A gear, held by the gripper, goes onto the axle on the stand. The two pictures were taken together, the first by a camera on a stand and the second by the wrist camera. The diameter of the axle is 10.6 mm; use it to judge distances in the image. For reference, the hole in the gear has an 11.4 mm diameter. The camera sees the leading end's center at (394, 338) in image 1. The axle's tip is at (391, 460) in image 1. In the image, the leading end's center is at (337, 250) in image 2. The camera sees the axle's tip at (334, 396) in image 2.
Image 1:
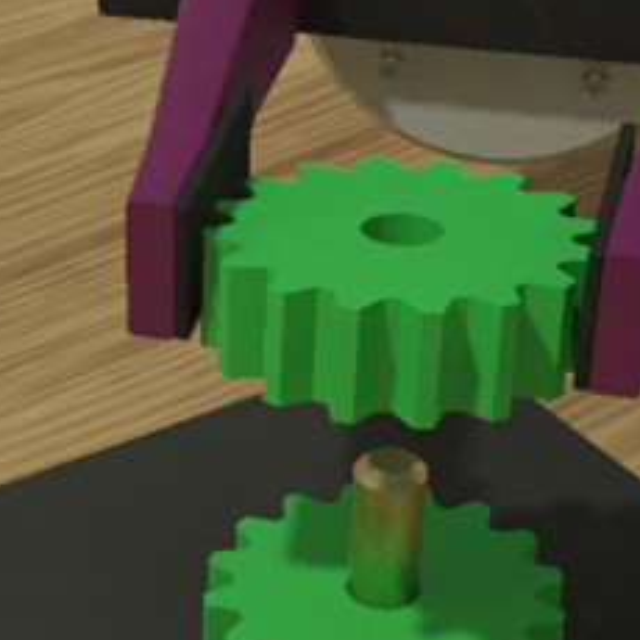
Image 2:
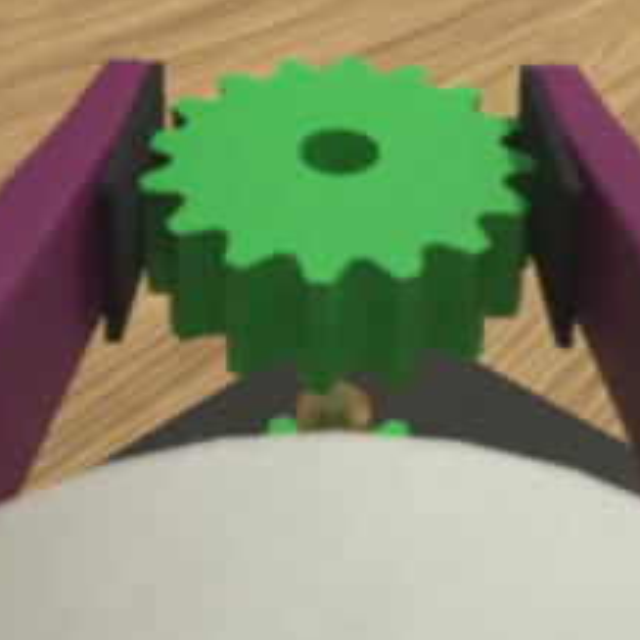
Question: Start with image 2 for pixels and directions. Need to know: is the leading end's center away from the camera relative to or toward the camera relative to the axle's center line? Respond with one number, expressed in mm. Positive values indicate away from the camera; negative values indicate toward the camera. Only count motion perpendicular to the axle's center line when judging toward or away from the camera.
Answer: 2

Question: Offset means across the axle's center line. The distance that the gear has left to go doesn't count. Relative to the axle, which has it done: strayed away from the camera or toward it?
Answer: away

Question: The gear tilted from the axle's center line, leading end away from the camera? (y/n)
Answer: yes

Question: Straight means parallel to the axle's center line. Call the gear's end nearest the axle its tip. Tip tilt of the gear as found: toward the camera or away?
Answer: As found, the tip is tilted 7° away from the camera.
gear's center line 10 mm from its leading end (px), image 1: (399, 272)
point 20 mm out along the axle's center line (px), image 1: (398, 342)
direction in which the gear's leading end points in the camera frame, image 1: [0.02, 0.86, 0.52]
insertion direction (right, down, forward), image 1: [0.05, 0.79, 0.61]
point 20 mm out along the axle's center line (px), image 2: (335, 271)
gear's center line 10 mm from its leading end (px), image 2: (338, 190)
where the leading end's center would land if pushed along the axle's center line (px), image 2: (335, 386)
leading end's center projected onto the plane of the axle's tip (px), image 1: (386, 468)

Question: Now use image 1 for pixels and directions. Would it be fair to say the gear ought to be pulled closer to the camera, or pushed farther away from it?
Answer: pushed
